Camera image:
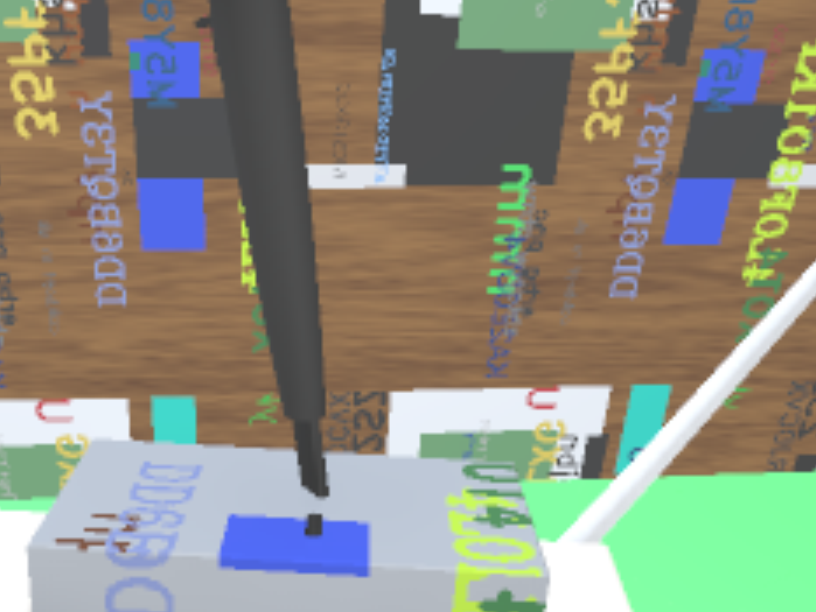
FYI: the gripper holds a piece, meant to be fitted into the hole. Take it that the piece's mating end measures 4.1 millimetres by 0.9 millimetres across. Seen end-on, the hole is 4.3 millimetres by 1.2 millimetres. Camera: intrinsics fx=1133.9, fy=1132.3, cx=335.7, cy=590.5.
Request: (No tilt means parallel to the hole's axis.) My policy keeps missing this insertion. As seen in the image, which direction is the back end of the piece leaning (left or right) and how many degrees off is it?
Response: Left, 10 degrees
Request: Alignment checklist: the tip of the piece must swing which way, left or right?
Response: left
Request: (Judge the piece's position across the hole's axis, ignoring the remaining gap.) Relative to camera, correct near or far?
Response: Near
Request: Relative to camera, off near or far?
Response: Far
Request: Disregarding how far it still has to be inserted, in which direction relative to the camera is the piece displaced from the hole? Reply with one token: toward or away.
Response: away
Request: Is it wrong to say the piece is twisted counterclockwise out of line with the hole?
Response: No
